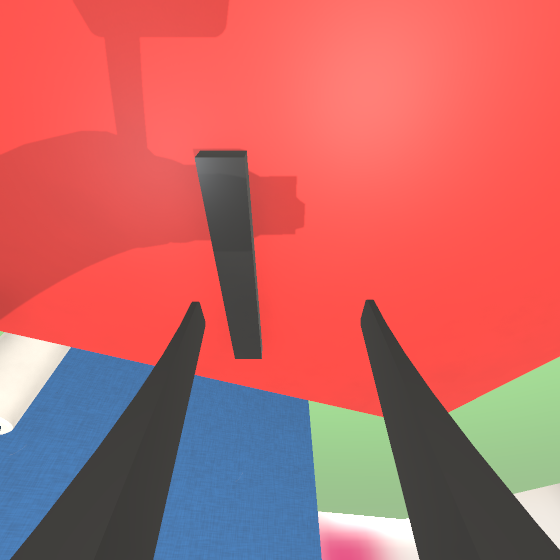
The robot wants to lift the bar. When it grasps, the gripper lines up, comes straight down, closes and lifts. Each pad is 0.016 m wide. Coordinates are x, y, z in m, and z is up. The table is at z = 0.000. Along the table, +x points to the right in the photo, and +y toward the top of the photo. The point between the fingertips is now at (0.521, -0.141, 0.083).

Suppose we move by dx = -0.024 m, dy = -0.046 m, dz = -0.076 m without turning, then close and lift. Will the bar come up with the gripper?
Yes.

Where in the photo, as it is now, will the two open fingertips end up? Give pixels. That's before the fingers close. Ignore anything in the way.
(203, 279) and (296, 278)

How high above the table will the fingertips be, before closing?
0.007 m

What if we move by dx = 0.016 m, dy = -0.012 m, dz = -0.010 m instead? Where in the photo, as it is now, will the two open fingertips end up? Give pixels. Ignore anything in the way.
(241, 313) and (383, 311)

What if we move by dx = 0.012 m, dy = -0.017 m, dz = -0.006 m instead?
(234, 326) and (377, 324)

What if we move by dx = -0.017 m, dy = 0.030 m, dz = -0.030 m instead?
(167, 220) and (323, 218)

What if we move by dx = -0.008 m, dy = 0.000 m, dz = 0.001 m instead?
(184, 314) and (346, 312)

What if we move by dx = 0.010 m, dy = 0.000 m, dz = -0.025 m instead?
(232, 276) and (371, 274)

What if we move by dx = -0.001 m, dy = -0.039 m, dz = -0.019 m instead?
(219, 333) and (340, 331)

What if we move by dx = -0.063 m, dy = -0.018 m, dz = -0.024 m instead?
(107, 302) and (235, 301)

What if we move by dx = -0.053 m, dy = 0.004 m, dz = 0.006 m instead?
(73, 314) and (243, 312)
